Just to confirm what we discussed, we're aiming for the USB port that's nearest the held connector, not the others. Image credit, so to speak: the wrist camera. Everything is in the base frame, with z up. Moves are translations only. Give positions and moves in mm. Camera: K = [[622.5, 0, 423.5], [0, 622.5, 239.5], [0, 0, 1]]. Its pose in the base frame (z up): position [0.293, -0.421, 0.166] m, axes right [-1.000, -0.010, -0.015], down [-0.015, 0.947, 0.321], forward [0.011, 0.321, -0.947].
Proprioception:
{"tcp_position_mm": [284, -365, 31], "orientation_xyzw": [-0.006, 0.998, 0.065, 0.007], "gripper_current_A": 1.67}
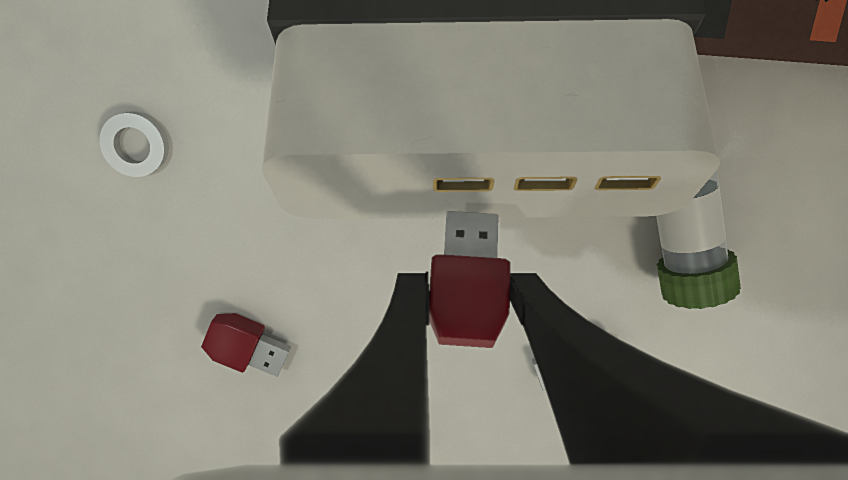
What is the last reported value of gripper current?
1.67 A
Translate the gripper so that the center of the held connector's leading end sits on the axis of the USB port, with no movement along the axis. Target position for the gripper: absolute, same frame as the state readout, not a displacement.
[286, -366, 32]
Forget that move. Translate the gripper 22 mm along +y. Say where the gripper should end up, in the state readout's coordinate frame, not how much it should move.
[284, -343, 31]
